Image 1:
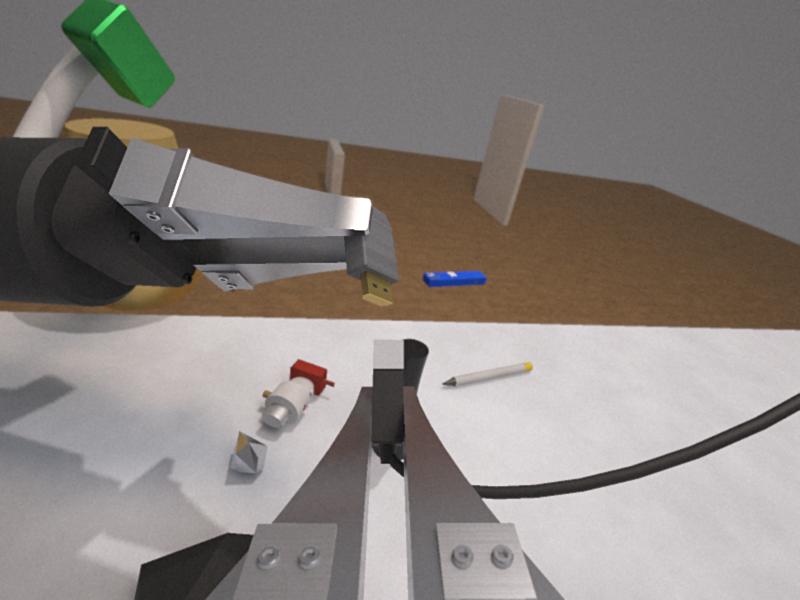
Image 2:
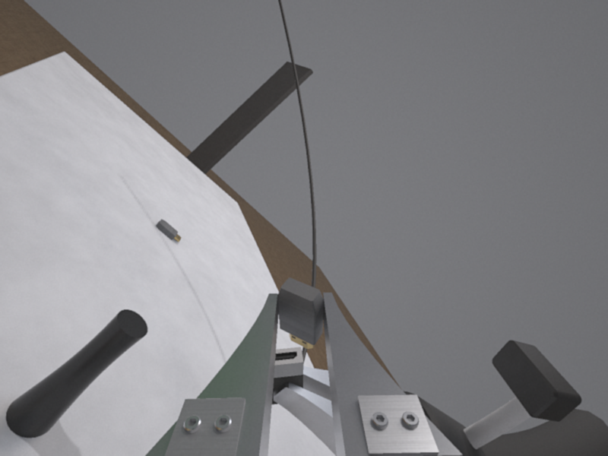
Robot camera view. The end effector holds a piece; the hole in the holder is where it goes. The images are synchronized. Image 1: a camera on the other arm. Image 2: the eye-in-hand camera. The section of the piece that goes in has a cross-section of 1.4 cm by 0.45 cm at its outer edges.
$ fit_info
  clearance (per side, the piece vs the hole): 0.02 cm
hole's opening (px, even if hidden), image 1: [388, 347]
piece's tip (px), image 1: [376, 300]
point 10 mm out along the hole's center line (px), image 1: [388, 321]
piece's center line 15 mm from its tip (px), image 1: [372, 263]
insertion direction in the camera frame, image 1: [0.00, 0.93, -0.36]
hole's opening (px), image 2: [284, 356]
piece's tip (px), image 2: [301, 341]
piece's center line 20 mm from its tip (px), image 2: [300, 316]
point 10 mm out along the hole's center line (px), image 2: [283, 343]
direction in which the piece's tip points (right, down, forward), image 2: [0.01, 0.81, 0.59]
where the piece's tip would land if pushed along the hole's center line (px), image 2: [301, 361]
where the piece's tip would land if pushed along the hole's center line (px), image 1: [375, 340]

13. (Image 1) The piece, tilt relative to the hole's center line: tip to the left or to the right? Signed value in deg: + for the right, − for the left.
7

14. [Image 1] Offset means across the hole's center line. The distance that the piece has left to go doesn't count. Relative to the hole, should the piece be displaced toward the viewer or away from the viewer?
Away from the viewer

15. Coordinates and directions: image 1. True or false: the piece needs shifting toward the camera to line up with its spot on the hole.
False

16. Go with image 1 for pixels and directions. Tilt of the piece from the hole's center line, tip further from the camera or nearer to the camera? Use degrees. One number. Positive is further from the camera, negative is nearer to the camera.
-2

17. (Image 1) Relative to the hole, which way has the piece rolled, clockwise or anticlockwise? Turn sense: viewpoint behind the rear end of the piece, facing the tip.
clockwise

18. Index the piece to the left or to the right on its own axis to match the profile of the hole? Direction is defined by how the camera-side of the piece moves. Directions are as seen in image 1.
right

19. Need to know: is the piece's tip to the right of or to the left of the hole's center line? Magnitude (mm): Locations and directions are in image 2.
9 mm right

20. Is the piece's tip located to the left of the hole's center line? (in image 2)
no
